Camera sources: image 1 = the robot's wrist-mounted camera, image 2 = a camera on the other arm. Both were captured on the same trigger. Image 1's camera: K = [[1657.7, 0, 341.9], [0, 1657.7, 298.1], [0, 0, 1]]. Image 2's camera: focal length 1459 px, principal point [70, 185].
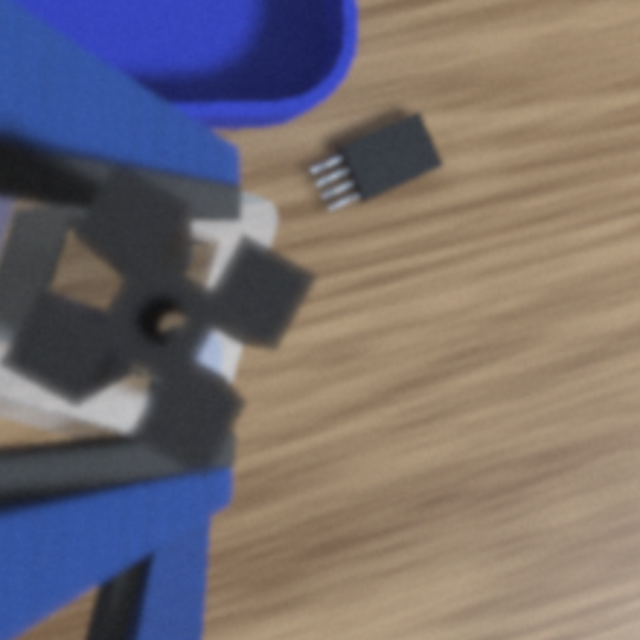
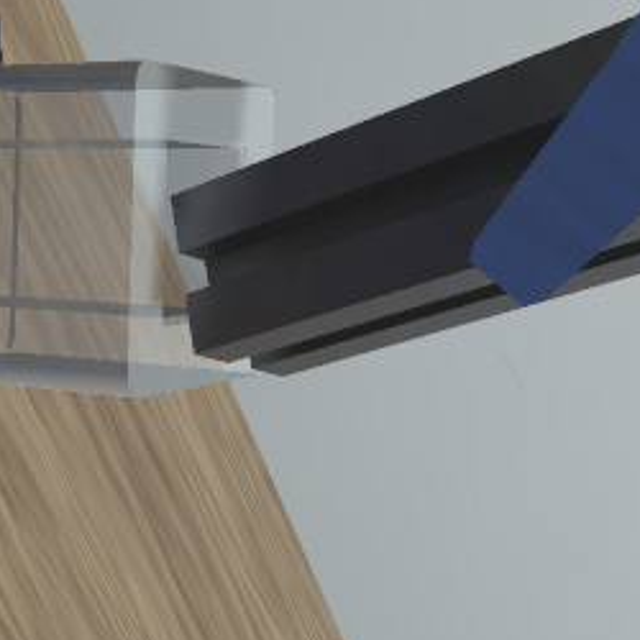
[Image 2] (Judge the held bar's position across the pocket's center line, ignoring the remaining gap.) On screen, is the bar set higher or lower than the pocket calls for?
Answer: lower

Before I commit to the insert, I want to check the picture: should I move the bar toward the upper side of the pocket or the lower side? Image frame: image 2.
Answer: Move it toward the upper side in the picture.

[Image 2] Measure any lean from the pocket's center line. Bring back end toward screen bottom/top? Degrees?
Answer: Toward screen bottom, 19°

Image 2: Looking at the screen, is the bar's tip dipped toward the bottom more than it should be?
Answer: Yes

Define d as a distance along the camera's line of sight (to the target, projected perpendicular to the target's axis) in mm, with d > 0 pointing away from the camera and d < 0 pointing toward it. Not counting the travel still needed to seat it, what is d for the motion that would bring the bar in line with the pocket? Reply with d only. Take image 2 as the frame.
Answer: 2

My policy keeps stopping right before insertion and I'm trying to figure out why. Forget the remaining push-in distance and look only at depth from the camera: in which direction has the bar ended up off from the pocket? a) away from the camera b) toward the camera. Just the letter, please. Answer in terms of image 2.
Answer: b

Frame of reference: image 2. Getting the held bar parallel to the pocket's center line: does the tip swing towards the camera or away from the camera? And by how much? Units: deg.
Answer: 5 degrees towards

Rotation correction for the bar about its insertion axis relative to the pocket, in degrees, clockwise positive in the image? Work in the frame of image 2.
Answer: -13

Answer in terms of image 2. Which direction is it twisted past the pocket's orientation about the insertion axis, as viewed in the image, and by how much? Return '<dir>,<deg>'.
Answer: clockwise,13

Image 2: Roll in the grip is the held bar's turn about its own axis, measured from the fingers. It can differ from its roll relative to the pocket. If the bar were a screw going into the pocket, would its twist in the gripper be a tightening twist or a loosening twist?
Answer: It would be a tightening twist of 28 degrees.

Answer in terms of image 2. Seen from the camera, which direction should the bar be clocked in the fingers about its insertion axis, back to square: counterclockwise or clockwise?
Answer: counterclockwise
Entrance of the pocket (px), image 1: [127, 290]
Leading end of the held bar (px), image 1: [175, 327]
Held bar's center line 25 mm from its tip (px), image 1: [169, 325]
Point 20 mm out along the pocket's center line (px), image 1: [222, 288]
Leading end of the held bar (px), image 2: [227, 288]
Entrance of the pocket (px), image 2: [207, 229]
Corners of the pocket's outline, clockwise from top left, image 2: [170, 139], [245, 148], [241, 310], [165, 318]
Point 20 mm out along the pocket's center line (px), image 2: [525, 239]
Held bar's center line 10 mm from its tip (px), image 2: [370, 240]
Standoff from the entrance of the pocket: 2 mm
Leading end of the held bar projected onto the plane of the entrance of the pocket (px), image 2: [193, 286]
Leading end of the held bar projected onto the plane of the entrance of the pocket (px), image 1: [164, 327]

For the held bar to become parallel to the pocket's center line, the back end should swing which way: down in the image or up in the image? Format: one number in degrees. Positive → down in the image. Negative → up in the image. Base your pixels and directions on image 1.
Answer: 1

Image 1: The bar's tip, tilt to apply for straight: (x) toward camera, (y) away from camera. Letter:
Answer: x

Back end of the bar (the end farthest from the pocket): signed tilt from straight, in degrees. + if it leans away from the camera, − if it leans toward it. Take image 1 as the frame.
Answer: -20°
